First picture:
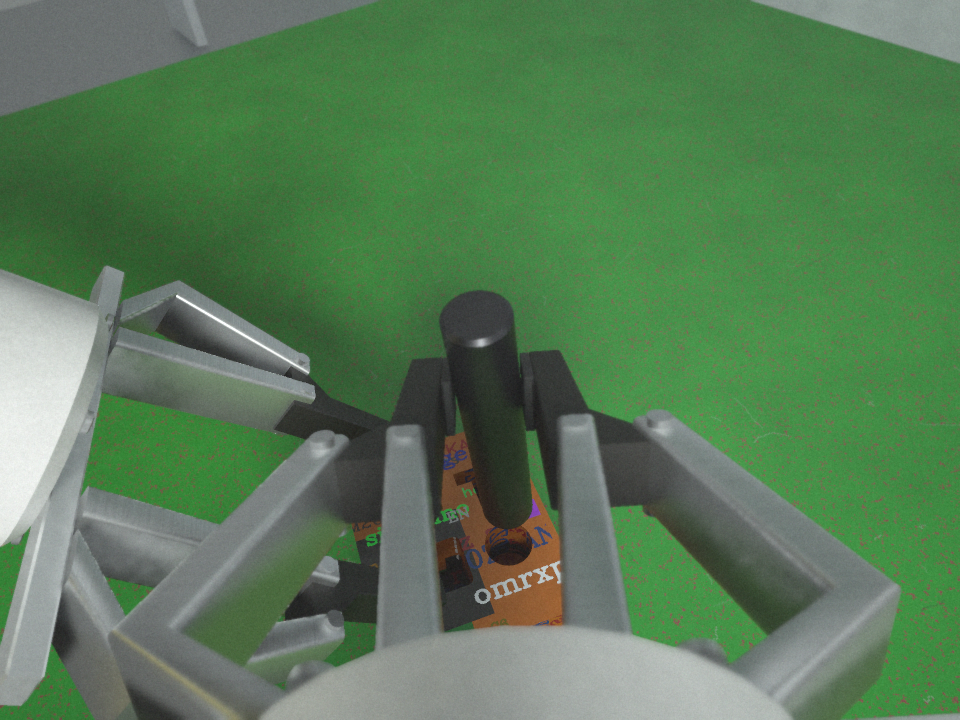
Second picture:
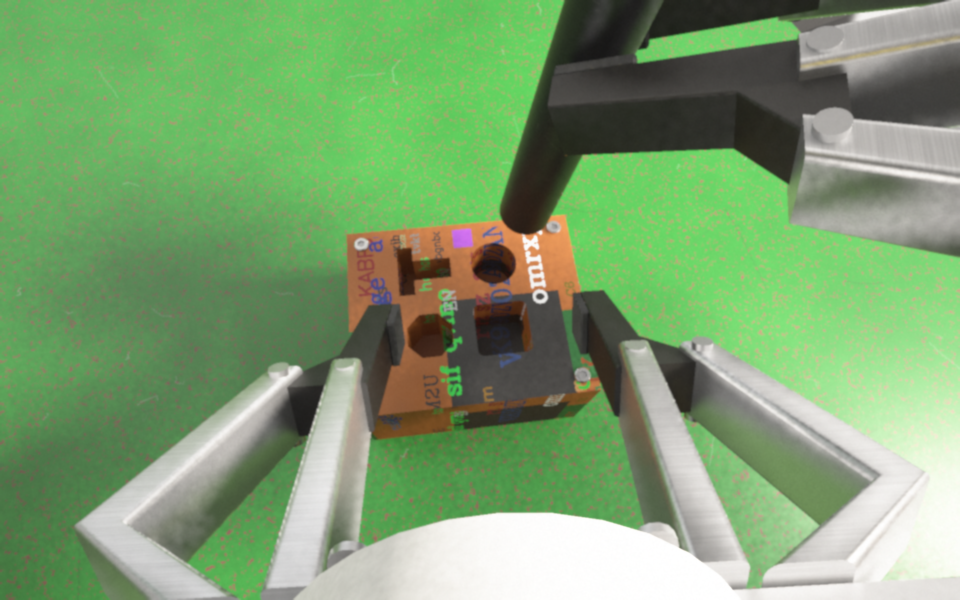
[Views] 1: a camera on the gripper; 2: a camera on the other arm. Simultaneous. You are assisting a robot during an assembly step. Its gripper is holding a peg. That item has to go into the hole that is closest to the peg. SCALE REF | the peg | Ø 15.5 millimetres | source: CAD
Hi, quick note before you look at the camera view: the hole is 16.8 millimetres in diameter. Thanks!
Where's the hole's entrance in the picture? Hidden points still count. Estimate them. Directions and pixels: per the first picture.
[508, 543]
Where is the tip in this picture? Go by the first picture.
[507, 506]
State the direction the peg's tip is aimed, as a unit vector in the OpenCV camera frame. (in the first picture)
[0.10, 0.61, 0.79]
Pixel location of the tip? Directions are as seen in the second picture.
[523, 213]
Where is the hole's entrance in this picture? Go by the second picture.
[493, 263]
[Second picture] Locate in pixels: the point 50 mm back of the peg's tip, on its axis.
[568, 105]
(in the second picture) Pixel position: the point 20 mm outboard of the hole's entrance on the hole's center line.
[496, 236]
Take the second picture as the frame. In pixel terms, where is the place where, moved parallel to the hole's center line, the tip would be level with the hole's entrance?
[513, 266]
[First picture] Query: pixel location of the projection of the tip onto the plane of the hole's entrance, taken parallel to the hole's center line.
[509, 563]
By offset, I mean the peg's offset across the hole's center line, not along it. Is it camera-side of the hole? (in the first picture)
Yes.
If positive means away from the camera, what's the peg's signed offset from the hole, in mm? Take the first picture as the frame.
-7.5 mm
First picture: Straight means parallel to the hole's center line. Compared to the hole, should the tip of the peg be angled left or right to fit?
Left.
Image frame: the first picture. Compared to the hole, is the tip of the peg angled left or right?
Right.
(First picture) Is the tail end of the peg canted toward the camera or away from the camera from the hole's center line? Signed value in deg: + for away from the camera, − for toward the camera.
-6
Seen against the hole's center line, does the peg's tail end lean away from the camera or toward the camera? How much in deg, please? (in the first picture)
Toward, 6 deg
